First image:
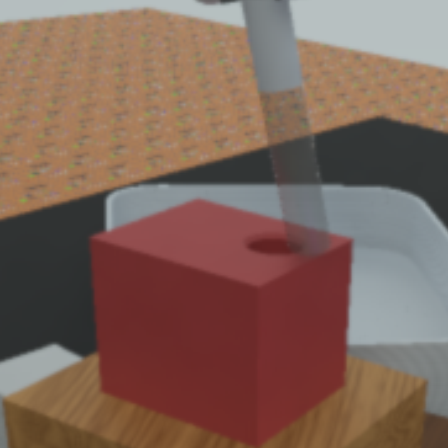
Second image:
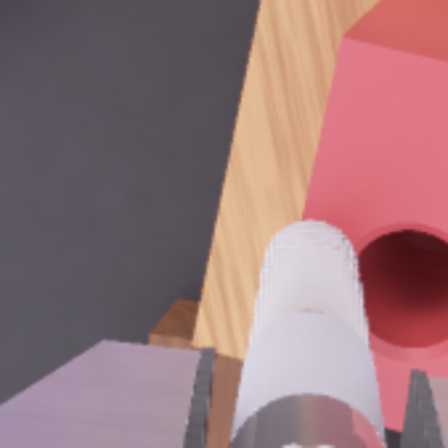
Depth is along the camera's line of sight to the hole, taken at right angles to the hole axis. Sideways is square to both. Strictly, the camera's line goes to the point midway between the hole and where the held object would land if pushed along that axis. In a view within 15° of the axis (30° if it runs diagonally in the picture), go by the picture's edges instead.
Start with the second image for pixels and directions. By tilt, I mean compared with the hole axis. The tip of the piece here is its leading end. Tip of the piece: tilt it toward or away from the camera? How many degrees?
Toward, 10°

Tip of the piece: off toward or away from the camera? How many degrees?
Away, 10°

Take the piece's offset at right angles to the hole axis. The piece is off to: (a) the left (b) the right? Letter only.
a

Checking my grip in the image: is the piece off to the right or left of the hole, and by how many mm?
Left, 11.7 mm

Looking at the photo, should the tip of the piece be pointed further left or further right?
It should be pointed further right.
